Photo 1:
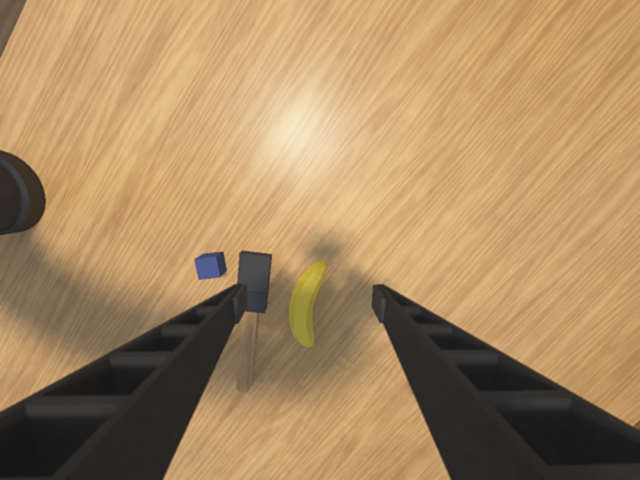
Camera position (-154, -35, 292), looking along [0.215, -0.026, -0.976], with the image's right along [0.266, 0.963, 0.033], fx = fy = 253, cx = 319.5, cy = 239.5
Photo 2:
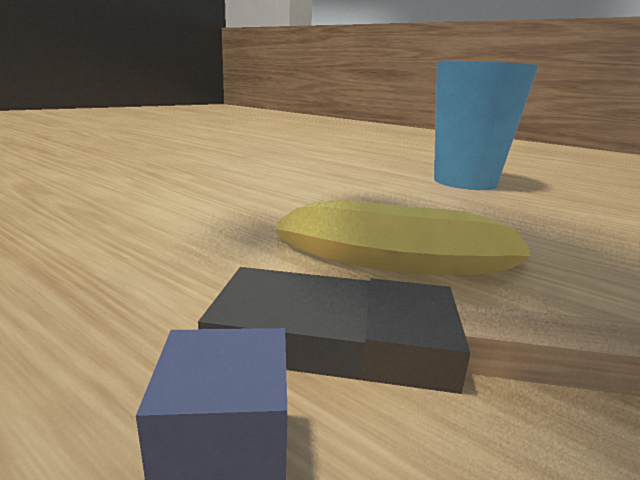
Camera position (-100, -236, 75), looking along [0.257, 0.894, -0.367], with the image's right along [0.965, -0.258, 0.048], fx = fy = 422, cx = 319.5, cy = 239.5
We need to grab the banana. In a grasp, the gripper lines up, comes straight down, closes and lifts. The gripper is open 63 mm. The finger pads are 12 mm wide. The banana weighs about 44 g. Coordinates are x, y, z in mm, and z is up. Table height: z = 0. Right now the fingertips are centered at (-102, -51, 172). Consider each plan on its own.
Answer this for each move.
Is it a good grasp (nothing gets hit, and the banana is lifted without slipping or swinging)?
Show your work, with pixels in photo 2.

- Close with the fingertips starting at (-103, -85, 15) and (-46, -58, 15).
Open fingertips: (197, 240) and (325, 213)
Their height above the table: 15 mm
Way in: a finger hits the banana at (337, 200).
Answer: No

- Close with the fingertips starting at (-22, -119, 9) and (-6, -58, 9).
Open fingertips: (436, 282) and (403, 223)
Their height above the table: 9 mm
Way in: clear.
The fingers overlap it by 16 mm from their tips.
Width at the pads: 29 mm
Once gripped, the pads press on it head-on.
Weight: about 44 g
Center of mass: (399, 237), 7 mm horizontally from the middle of where it's gripped
The pads can hold that.
Answer: Yes
